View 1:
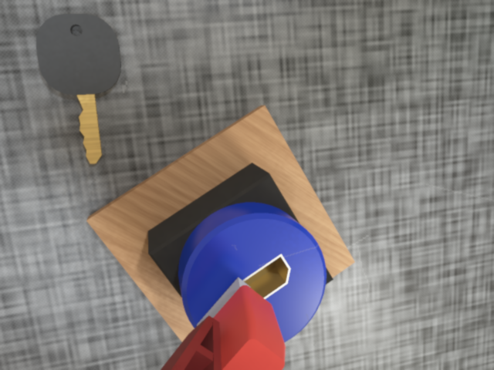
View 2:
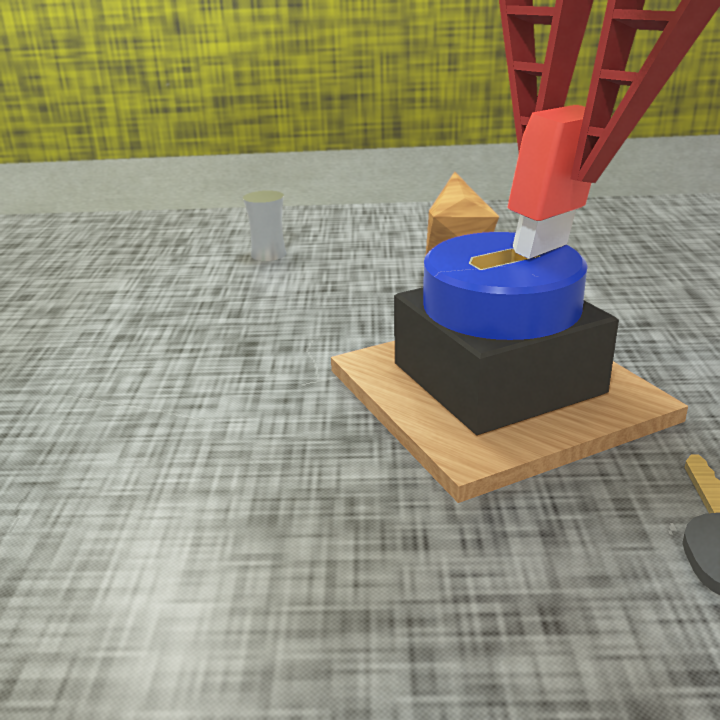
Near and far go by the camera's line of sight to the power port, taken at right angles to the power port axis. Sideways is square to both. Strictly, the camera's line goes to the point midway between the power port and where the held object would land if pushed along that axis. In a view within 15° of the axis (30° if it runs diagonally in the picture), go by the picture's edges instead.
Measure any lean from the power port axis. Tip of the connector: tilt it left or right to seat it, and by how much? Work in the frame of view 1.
Left by 6°
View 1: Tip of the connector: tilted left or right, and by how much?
Right by 6°
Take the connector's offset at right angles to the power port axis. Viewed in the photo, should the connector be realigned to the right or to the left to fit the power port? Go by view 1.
Right
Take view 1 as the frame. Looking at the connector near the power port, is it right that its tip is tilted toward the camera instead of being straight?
No
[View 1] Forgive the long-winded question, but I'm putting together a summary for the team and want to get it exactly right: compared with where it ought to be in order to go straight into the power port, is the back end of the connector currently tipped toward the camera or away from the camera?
Toward
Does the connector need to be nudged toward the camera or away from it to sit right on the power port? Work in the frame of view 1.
Toward it
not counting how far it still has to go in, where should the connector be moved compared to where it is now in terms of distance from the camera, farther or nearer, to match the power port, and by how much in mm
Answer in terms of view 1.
nearer, 1.2 mm
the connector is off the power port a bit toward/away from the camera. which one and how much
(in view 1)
away, 1.2 mm
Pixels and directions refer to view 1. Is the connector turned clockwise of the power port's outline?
No.
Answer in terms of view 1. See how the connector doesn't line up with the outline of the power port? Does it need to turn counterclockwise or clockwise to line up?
clockwise
